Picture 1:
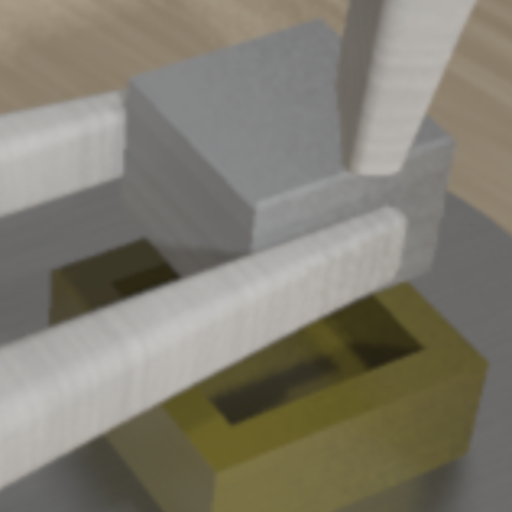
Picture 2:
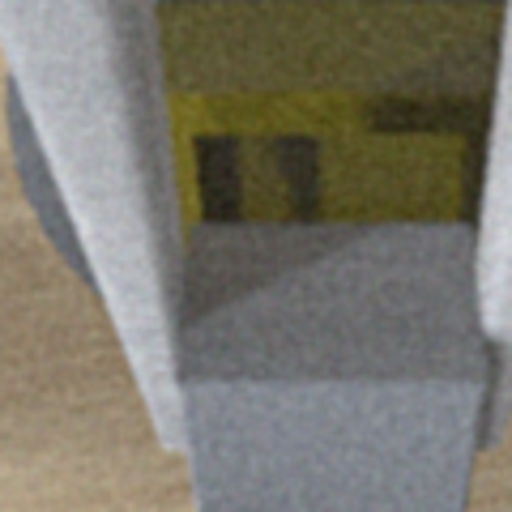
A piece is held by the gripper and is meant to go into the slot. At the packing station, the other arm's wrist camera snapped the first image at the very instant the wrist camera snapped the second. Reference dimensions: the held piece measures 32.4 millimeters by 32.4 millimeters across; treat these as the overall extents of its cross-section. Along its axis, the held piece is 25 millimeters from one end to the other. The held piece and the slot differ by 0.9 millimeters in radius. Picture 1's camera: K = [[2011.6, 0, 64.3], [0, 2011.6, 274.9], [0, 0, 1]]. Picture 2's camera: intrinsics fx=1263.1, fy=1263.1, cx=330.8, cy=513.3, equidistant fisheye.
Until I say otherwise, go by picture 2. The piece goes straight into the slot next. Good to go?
Yes. It's lined up and straight, so guide it straight in.
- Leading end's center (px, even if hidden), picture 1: [272, 242]
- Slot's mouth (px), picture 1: [265, 315]
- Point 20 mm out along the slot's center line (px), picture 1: [278, 212]
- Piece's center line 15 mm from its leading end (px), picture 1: [283, 161]
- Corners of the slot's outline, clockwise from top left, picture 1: [109, 282], [296, 216], [426, 349], [231, 426]
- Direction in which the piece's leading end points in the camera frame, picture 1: [-0.03, 0.75, 0.67]
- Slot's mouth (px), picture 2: [331, 231]
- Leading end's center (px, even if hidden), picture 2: [331, 311]
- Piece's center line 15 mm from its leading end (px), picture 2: [331, 406]
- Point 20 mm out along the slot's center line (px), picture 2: [331, 346]
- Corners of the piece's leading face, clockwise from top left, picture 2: [198, 224], [464, 224], [445, 387], [216, 387]
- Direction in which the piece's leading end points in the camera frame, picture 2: [0.00, -0.84, 0.54]
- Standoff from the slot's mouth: 14.5 mm
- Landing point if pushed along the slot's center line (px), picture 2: [331, 229]
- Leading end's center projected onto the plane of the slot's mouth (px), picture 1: [263, 316]
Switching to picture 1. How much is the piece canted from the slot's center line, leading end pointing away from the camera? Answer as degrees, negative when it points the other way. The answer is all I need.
0
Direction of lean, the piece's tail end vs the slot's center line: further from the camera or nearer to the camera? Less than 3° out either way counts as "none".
none
